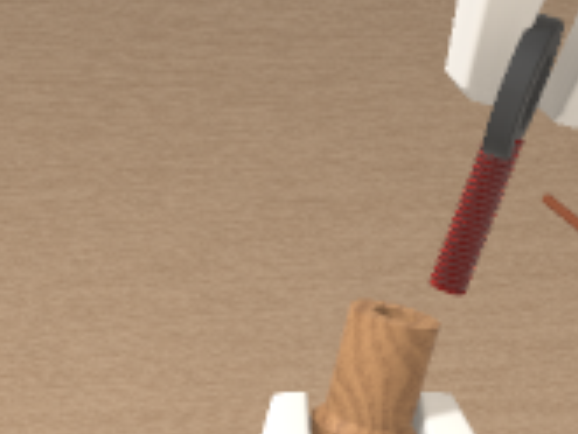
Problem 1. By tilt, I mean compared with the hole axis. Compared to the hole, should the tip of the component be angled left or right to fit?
Right.

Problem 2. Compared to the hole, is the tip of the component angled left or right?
Left.

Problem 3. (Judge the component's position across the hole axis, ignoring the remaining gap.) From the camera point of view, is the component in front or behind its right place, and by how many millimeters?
In front, 7.2 mm

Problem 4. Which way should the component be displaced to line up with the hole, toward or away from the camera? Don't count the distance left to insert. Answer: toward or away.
away

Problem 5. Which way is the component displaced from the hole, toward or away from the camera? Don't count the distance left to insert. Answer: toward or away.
toward

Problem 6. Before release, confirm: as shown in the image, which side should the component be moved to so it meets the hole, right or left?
Left

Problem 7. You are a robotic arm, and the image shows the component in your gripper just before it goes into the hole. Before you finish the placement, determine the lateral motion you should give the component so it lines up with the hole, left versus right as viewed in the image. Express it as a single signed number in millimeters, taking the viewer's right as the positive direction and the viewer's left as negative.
-5.4 mm

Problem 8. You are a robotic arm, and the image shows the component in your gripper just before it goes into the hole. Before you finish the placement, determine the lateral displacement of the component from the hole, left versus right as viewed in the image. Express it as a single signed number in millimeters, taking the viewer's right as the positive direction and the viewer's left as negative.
+5.4 mm
